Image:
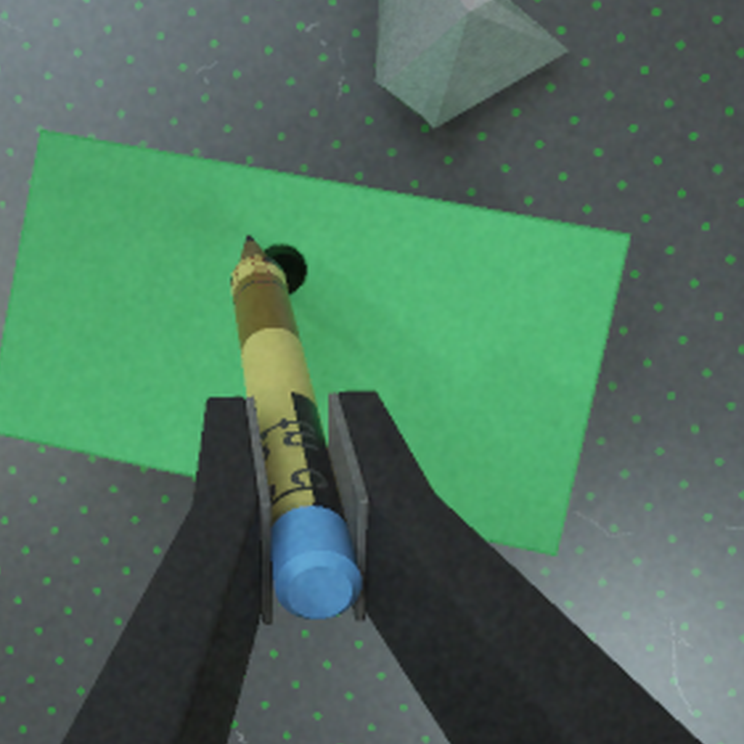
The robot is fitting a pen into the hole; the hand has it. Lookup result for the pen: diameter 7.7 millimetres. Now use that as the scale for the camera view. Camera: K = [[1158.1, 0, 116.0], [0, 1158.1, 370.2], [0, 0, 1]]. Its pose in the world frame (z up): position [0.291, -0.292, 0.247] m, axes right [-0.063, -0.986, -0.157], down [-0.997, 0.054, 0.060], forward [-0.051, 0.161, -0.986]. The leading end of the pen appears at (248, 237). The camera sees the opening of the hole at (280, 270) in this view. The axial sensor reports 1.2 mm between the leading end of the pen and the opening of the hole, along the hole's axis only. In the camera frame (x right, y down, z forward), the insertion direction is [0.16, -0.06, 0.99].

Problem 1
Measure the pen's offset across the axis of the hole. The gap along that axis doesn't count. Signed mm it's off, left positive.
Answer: 5.0 mm
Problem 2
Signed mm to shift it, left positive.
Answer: -5.0 mm
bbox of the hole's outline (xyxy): [254, 244, 306, 296]
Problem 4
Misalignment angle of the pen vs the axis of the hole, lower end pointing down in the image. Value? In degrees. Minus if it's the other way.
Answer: -24
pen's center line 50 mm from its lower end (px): (278, 385)
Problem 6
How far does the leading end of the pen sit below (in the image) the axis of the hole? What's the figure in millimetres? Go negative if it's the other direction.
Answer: -5.2
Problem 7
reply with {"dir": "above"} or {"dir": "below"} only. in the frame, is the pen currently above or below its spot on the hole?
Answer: {"dir": "above"}
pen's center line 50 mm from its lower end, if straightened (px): (229, 213)
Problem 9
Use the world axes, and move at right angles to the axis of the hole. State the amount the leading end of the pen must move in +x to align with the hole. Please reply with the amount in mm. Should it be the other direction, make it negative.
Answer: -5.5
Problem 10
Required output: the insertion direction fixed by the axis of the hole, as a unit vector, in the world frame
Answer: [0.00, 0.00, -1.00]
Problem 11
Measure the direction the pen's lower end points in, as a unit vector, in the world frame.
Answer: [0.41, 0.09, -0.91]
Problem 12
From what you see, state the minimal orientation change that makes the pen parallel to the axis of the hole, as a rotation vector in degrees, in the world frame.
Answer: [-5, 24, 0]
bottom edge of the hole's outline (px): (280, 296)
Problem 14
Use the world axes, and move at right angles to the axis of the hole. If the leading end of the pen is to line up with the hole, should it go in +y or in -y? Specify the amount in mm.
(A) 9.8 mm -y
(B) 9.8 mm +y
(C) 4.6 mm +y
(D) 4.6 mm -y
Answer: D
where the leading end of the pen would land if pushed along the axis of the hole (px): (249, 237)
